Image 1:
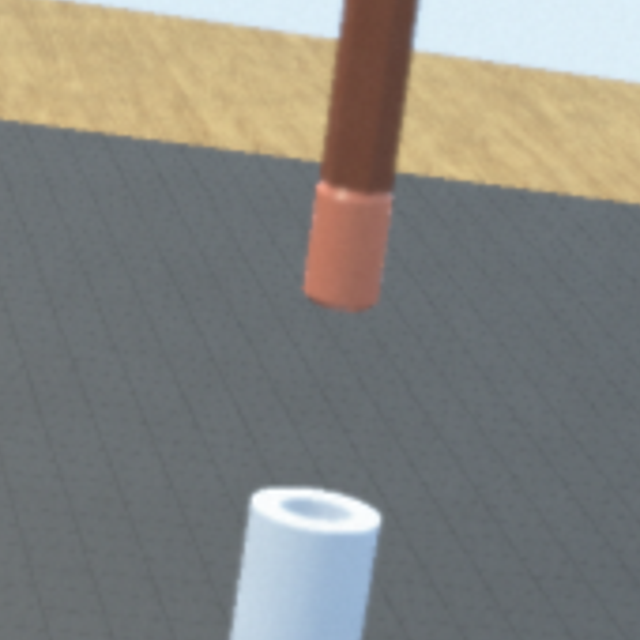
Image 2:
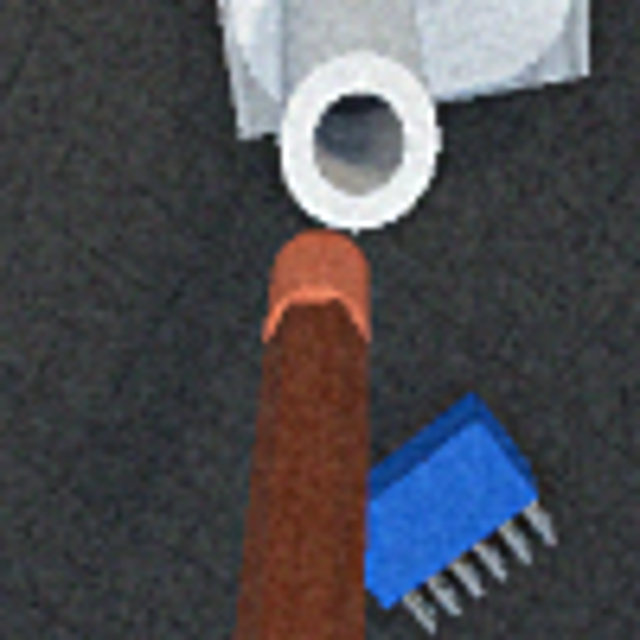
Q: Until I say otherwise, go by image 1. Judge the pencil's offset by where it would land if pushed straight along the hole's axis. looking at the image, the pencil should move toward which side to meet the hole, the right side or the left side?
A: the right side
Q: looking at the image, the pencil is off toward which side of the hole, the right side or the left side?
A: the left side
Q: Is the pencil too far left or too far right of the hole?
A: left
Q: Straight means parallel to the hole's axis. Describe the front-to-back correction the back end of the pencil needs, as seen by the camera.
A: Leaning away from the camera
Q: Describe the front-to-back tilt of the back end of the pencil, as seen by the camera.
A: Leaning toward the camera
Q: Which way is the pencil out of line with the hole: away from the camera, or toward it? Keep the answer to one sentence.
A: It is out of line toward the camera.
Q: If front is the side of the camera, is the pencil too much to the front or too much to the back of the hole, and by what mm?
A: Too much to the front, 5.0 mm.
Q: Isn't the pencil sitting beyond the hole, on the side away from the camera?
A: No
